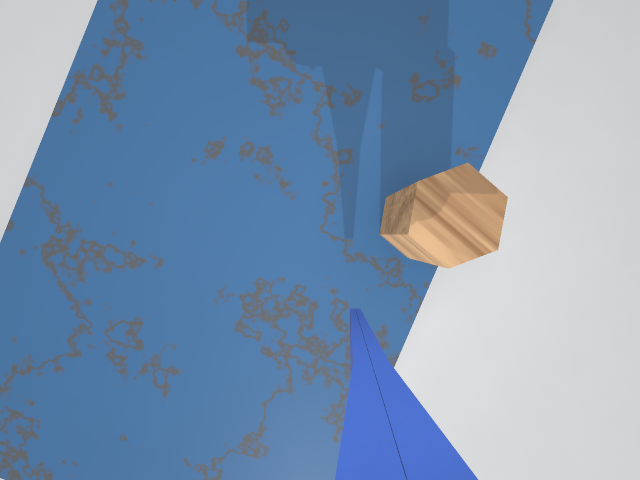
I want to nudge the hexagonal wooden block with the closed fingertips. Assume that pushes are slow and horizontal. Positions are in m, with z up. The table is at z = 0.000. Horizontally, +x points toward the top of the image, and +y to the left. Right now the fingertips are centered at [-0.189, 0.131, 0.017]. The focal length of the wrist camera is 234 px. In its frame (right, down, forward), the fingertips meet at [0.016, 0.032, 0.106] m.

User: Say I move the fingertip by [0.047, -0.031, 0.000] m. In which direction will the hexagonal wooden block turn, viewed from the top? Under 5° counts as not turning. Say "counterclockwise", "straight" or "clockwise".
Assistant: clockwise

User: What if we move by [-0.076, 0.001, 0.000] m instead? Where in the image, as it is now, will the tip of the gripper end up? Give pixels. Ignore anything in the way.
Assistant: [352, 474]

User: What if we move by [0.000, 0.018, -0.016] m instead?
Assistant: [314, 301]

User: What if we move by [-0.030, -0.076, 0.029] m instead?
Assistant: [588, 424]

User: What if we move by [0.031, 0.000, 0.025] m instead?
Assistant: [367, 246]

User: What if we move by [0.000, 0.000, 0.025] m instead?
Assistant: [366, 334]

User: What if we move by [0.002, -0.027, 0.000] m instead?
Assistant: [413, 307]
